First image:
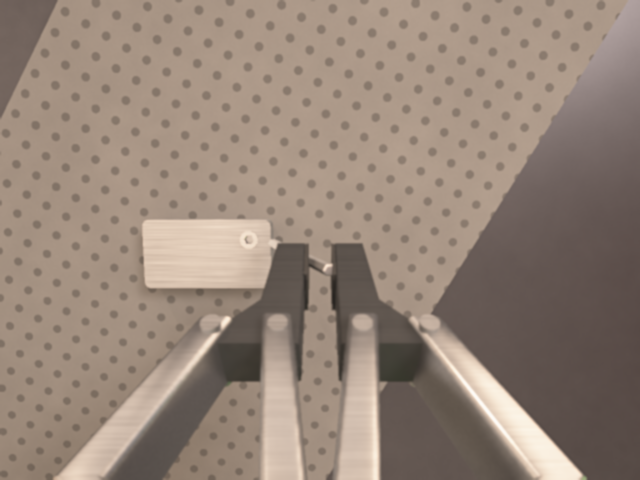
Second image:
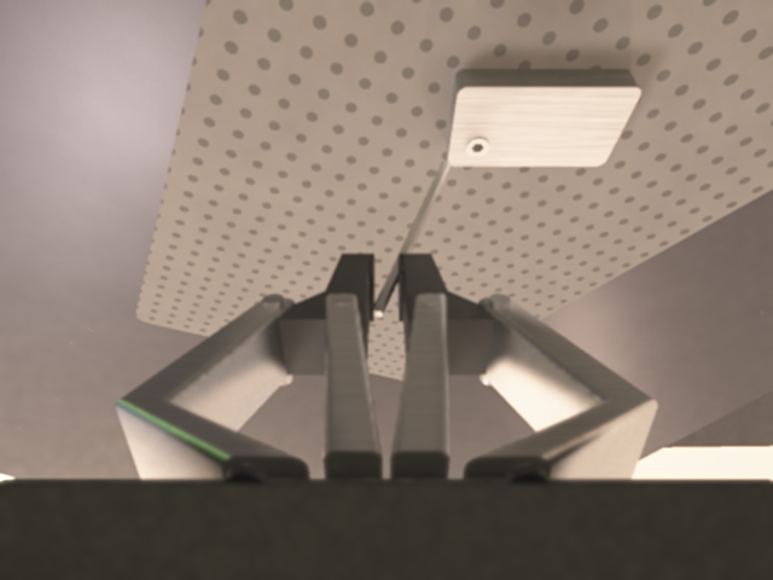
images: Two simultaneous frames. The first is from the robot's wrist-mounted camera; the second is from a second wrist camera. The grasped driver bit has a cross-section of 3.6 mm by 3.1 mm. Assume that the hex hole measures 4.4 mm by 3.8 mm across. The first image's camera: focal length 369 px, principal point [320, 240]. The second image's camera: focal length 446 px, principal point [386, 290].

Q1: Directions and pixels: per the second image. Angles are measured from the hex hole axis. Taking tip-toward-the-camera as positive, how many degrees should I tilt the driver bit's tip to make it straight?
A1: 6.2 degrees
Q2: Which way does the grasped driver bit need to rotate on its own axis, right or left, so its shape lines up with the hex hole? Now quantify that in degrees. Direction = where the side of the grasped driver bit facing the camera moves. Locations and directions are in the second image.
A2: Unclear from this view: somewhere between 12.0° left and 19.0° right. I'd look again from closer, or from another side.
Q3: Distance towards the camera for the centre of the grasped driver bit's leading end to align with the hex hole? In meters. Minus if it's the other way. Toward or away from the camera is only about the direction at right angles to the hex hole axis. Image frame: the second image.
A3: -0.003
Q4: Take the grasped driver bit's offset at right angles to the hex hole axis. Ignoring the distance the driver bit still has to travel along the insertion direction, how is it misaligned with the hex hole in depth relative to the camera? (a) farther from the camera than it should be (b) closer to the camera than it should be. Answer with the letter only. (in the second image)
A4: b
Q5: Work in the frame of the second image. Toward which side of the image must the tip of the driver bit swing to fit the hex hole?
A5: Left
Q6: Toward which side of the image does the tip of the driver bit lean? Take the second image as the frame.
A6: Right
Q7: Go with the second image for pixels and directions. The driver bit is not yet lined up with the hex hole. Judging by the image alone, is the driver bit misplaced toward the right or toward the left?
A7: Toward the left
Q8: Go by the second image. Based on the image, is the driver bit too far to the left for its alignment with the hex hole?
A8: Yes
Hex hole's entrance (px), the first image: [248, 239]
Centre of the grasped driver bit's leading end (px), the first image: [272, 242]
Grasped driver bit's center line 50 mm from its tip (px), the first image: [309, 260]
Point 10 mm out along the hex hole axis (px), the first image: [244, 242]
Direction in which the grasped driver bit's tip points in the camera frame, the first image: [-0.36, -0.11, 0.93]
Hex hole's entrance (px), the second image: [477, 148]
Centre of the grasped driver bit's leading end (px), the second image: [446, 163]
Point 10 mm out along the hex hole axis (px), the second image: [480, 166]
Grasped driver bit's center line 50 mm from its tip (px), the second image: [398, 267]
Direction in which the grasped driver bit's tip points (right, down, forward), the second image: [0.36, -0.77, 0.52]
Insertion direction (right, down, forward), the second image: [0.00, -0.84, 0.55]
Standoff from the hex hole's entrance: 0.009 m
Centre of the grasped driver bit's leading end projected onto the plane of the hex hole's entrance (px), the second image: [444, 147]
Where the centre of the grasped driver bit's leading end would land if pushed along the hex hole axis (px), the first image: [274, 240]
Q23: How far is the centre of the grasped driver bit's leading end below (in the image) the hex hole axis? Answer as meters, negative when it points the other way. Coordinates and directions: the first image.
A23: 0.000
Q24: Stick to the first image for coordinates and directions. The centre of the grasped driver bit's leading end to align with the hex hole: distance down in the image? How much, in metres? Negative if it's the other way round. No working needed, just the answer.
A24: 0.000
